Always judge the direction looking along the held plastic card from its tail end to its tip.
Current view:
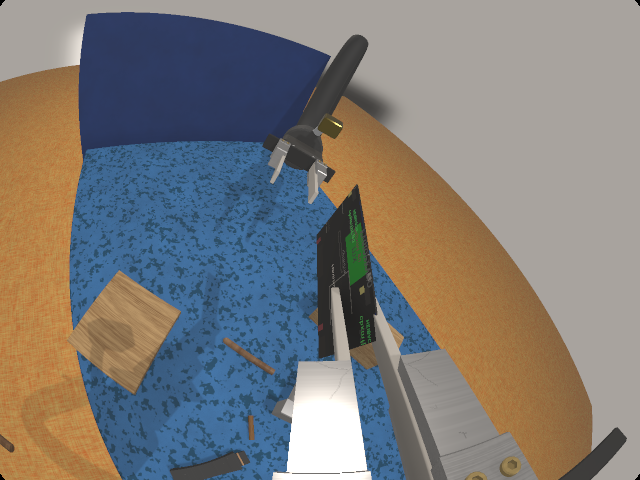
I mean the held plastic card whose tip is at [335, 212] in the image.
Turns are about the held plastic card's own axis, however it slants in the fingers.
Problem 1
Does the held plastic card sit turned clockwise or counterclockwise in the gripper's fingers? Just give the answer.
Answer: Clockwise
